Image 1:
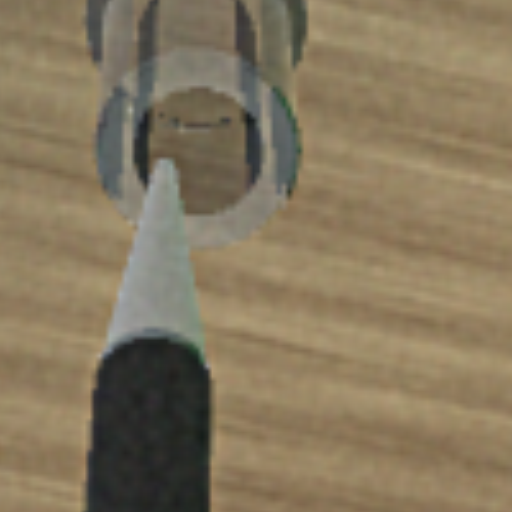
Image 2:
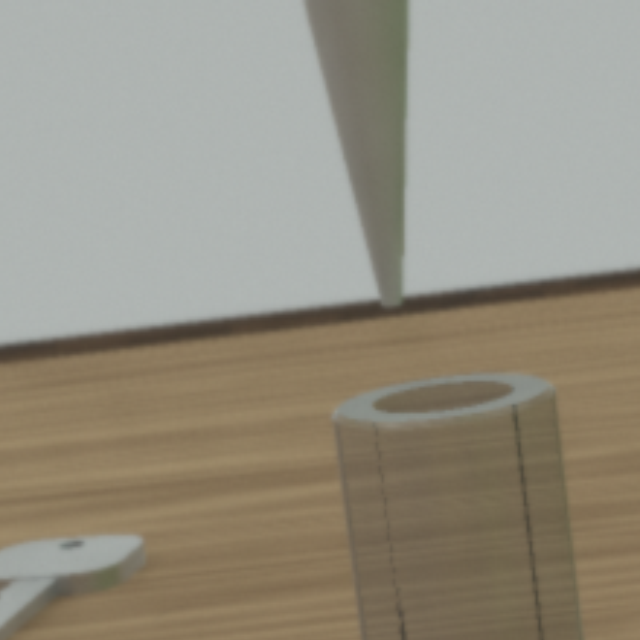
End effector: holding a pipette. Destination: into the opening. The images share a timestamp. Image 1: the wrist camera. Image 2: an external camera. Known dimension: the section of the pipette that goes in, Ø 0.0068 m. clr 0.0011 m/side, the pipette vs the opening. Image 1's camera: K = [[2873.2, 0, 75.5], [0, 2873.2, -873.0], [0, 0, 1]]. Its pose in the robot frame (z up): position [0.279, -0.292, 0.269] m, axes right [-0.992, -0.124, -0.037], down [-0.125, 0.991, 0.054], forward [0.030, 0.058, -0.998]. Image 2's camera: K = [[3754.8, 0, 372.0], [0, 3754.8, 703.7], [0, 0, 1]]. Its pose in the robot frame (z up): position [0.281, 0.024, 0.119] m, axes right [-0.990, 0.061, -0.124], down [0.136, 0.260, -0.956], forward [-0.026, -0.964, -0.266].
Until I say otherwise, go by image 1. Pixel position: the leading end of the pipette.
(164, 167)

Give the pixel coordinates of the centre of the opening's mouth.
(197, 151)

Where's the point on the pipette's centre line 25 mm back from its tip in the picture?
(151, 420)

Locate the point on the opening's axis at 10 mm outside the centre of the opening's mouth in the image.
(198, 213)

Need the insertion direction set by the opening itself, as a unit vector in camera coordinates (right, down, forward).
[0.04, -0.05, 1.00]

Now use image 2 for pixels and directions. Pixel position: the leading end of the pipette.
(392, 302)

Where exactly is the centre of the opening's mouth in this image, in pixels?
(442, 397)

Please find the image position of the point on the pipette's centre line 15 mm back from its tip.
(365, 75)

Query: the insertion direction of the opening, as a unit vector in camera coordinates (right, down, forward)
[0.12, 0.96, 0.27]

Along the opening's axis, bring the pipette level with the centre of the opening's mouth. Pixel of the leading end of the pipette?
(404, 398)

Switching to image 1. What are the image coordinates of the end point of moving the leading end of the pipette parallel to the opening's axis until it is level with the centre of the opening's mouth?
(165, 130)

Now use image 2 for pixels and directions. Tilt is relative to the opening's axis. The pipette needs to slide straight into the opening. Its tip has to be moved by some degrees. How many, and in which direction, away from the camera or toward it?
11 degrees, toward the camera.

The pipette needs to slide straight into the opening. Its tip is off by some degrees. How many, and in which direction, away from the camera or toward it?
11 degrees, away from the camera.

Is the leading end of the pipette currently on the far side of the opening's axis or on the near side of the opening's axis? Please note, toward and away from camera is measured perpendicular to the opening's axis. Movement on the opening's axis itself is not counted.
Far side

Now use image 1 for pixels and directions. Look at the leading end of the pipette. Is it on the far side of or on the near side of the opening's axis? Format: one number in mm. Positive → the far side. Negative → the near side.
-1.5

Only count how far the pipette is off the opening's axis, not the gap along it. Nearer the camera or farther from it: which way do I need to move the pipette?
Farther from it.
